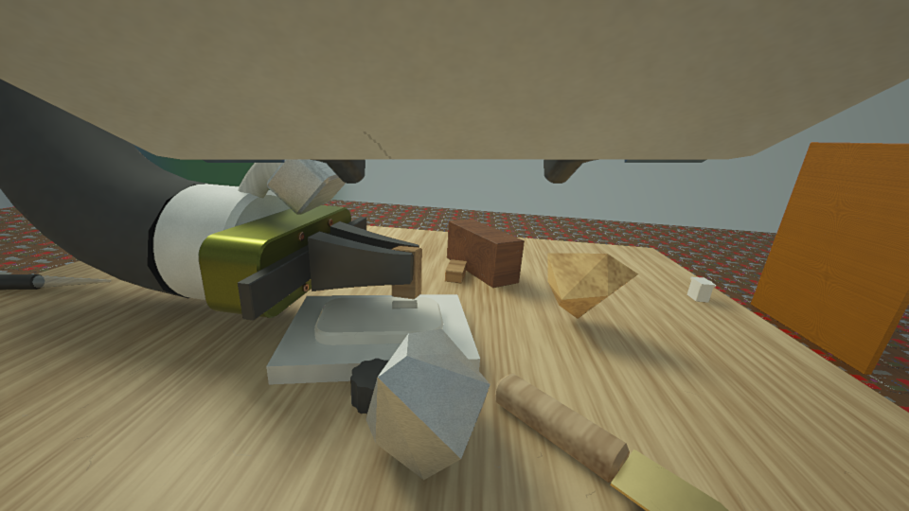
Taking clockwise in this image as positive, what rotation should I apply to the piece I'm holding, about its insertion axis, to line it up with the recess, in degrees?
-25°
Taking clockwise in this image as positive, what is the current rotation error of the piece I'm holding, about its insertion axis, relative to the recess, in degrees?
+25°
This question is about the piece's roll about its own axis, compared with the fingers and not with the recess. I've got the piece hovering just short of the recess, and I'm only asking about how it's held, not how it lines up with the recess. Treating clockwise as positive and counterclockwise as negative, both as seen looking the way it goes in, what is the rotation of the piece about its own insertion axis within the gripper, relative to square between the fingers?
8°
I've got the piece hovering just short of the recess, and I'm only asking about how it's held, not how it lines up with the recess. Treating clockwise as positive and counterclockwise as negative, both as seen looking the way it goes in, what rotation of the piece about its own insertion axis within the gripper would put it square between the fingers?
-8°
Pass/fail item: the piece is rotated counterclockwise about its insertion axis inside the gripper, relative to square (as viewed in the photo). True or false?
False
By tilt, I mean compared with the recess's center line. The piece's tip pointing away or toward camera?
toward
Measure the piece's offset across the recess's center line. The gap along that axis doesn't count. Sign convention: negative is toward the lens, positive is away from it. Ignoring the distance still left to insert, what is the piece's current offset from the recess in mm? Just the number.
-7
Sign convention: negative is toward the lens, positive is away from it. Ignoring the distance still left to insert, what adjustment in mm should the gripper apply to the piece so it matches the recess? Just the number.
7
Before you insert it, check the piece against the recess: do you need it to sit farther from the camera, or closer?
Farther
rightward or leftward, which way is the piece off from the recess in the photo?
rightward
